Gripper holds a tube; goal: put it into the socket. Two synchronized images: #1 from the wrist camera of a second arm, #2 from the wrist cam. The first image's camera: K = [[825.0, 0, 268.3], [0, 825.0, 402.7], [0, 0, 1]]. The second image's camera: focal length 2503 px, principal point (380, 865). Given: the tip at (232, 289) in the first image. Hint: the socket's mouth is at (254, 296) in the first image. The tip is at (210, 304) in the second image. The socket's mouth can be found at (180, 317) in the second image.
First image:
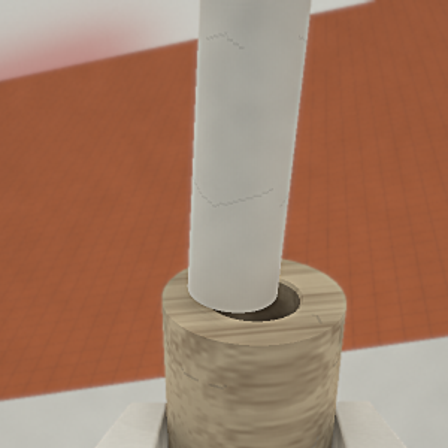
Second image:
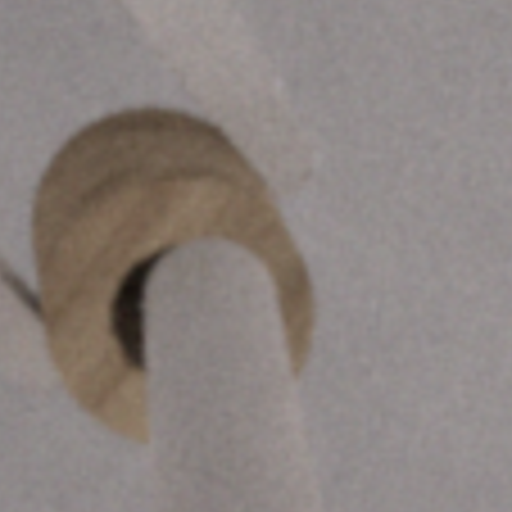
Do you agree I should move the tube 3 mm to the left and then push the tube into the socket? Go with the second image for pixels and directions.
No. Swing the tube's tail end 4° to the right, pivoting on its tip. Then make that move, and guide it straight in.
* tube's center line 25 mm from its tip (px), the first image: (250, 63)
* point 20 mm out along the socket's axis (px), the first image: (259, 121)
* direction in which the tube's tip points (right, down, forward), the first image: [-0.10, 0.79, 0.61]
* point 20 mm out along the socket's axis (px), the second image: (204, 392)
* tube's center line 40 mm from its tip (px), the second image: (232, 478)
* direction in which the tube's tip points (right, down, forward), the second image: [-0.09, -0.47, 0.88]
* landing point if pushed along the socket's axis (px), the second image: (209, 302)
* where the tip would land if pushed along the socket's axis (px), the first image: (232, 293)
